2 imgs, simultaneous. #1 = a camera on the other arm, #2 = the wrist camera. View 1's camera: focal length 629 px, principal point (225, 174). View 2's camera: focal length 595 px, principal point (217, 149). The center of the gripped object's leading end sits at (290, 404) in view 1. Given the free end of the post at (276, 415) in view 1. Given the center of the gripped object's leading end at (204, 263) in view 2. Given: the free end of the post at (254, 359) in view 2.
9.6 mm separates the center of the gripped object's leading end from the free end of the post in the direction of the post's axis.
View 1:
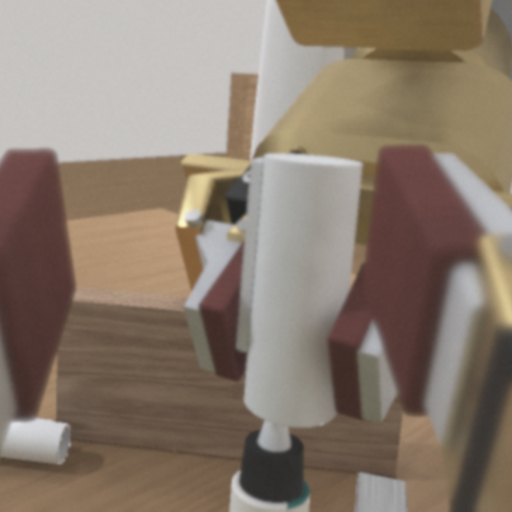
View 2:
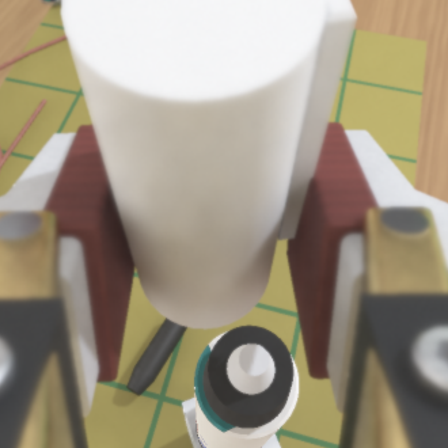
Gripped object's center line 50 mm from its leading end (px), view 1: (311, 177)
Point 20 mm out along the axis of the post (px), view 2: (265, 325)
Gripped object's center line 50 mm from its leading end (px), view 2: (195, 30)
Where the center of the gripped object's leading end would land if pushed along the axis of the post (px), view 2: (204, 283)
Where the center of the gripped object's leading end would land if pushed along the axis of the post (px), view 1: (286, 446)

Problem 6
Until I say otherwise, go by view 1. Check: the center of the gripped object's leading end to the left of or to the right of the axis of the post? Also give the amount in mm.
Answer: Right, 3 mm

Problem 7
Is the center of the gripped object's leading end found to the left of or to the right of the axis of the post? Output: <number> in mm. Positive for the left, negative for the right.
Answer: -3

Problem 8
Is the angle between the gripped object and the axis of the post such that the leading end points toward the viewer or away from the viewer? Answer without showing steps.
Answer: Away

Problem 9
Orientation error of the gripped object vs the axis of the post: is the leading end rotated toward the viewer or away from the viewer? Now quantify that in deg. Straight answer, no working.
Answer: Away, 2°

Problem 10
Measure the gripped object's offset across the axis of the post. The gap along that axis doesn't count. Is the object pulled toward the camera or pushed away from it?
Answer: pulled

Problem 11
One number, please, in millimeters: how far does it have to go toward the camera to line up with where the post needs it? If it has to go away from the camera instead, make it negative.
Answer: -14 mm

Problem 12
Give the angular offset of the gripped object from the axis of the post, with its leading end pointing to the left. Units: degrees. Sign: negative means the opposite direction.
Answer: 0

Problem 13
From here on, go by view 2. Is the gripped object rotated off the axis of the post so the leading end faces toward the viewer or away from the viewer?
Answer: Toward

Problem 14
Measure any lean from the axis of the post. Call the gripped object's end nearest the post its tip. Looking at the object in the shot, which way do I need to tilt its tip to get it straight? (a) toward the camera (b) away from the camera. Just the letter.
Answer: b
